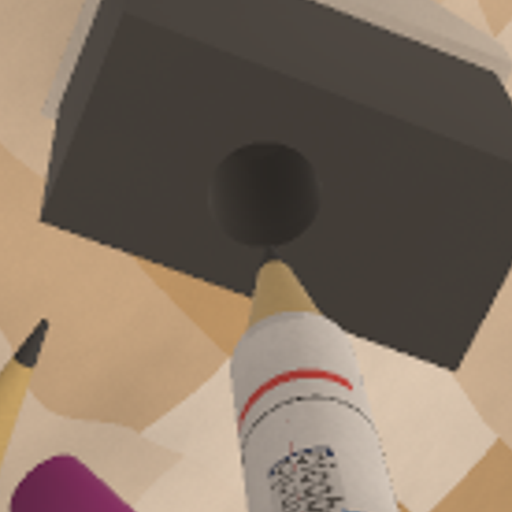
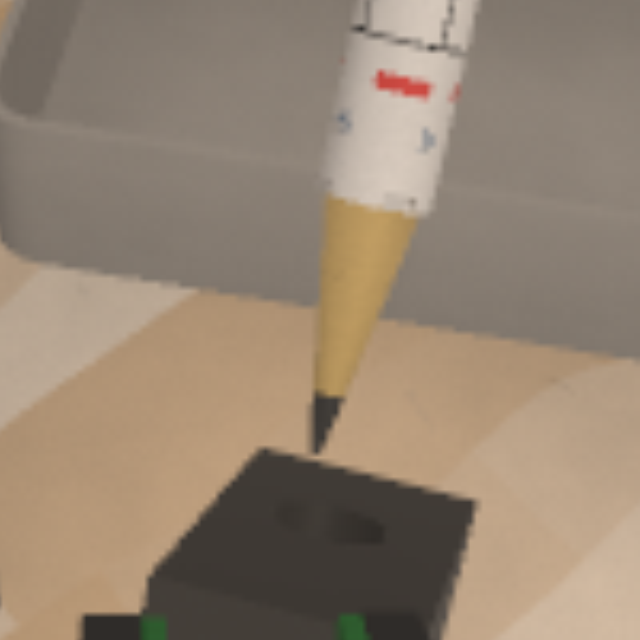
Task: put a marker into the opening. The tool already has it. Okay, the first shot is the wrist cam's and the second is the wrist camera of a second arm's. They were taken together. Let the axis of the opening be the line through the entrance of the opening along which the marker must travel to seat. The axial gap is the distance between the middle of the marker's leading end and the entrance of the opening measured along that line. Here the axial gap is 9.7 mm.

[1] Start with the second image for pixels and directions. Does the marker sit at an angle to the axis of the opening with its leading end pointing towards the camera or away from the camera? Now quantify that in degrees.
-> away, 1 deg
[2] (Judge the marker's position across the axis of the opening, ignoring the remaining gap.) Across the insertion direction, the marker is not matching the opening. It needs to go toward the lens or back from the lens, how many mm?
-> Back from the lens, 1.5 mm.
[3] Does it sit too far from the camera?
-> No.
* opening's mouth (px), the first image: (264, 195)
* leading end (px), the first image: (269, 250)
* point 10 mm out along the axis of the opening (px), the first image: (268, 222)
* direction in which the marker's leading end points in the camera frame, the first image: [-0.03, -0.39, 0.92]
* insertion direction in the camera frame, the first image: [-0.01, -0.40, 0.92]
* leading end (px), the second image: (314, 453)
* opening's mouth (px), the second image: (330, 523)
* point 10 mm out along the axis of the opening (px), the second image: (345, 455)
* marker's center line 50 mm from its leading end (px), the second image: (396, 99)
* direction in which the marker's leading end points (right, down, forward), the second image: [-0.19, 0.96, 0.22]
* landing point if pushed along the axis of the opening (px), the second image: (299, 519)
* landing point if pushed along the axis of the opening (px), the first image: (265, 223)
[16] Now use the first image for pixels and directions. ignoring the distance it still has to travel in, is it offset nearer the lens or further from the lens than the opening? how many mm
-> further from the lens, 4.5 mm
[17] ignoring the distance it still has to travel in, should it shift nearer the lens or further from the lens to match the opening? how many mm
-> nearer the lens, 4.5 mm
